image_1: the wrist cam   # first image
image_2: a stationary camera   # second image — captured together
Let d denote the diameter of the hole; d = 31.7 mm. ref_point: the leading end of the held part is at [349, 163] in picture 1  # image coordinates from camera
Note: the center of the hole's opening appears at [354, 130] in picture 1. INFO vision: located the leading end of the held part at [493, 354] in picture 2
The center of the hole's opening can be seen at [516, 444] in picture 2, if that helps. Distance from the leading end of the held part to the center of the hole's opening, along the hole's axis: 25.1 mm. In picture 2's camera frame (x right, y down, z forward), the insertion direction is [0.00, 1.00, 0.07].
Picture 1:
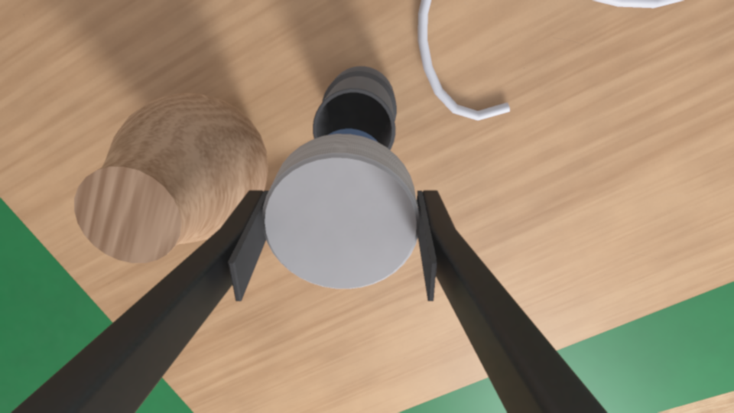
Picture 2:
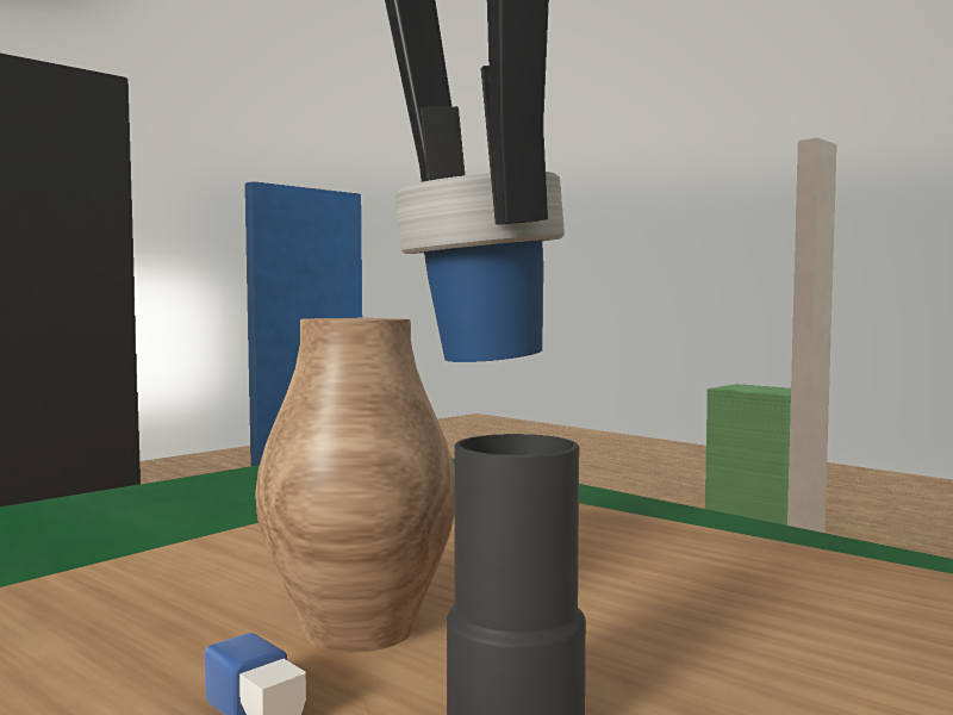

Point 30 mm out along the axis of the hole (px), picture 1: [349, 149]
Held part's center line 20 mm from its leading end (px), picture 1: [346, 187]
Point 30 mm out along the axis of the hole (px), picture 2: [516, 336]
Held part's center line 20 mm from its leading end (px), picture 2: [486, 281]
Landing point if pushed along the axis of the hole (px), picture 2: [493, 445]
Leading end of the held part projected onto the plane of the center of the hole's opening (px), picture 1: [353, 146]
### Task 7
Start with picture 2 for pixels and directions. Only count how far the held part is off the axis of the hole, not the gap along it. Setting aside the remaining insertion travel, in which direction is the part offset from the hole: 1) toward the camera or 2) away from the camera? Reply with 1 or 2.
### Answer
1
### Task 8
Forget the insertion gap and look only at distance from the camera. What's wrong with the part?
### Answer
Too close to the camera.
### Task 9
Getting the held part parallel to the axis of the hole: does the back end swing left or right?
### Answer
Right
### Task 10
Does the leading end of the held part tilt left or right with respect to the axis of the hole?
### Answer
Right
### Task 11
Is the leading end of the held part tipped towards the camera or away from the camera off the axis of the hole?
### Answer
Away
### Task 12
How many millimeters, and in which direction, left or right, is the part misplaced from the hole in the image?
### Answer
6 mm, left
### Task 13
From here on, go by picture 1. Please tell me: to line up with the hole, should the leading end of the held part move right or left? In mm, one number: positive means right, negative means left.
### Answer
0
